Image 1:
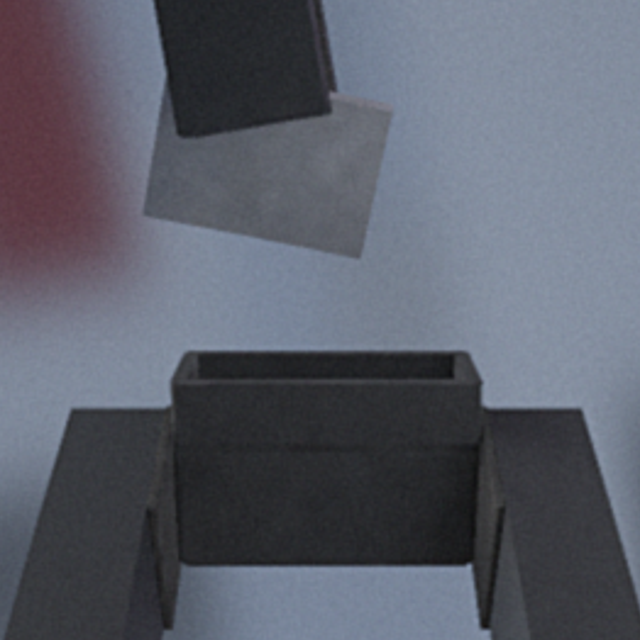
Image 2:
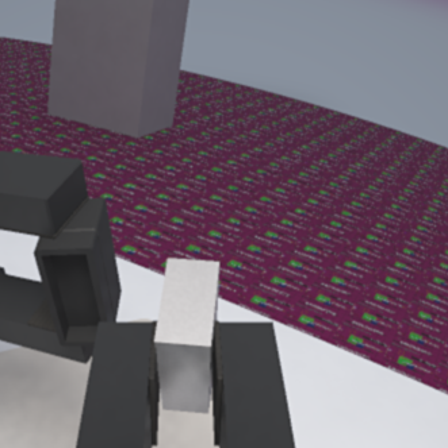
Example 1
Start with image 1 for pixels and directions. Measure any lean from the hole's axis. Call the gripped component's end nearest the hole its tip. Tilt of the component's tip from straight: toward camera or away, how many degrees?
Away, 5°
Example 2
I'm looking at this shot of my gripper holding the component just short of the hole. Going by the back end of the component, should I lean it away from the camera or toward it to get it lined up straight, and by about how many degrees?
Away from the camera, 5°
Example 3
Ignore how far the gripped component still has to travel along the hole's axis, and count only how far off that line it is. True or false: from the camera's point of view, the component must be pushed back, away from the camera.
False
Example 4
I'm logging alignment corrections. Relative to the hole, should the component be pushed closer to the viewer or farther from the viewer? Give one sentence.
It should be pushed closer to the viewer.
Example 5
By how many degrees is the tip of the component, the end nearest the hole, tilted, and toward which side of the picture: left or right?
11° to the left
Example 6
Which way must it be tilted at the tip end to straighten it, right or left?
right
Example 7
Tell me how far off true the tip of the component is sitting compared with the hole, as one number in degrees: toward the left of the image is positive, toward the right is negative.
11°
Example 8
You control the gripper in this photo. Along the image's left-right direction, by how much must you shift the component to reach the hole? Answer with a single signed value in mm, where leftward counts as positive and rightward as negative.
-9.4 mm
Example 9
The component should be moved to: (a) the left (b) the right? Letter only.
b
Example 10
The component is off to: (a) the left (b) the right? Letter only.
a
